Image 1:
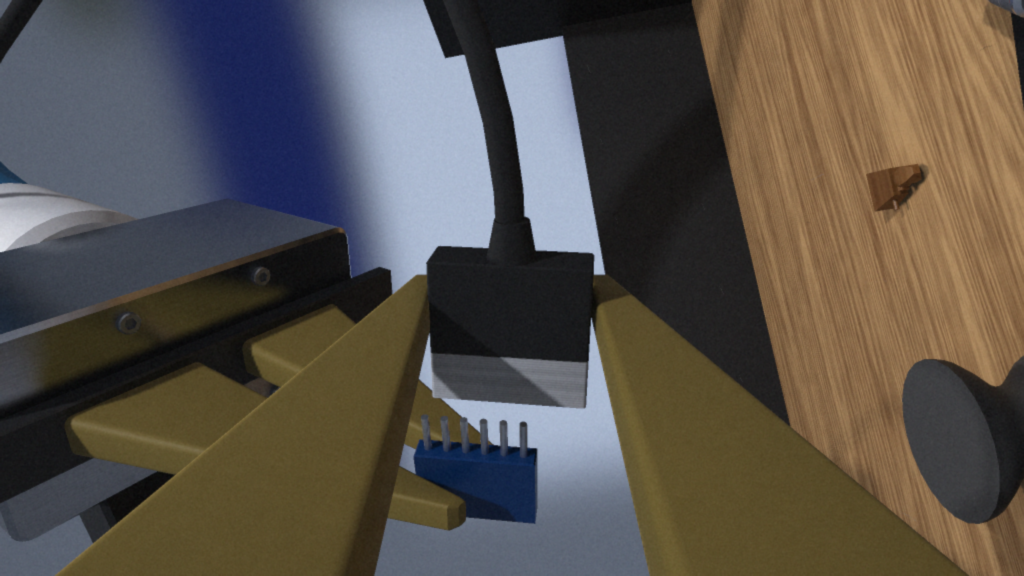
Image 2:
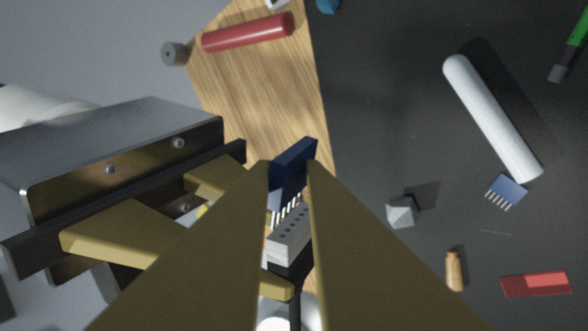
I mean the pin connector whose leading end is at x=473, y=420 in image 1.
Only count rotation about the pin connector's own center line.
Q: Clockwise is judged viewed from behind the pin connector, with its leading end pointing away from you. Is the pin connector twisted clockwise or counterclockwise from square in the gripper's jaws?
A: clockwise

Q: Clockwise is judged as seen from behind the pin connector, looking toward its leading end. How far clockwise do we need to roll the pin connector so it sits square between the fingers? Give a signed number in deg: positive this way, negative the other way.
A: -27.4

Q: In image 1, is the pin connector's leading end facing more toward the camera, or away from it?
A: toward
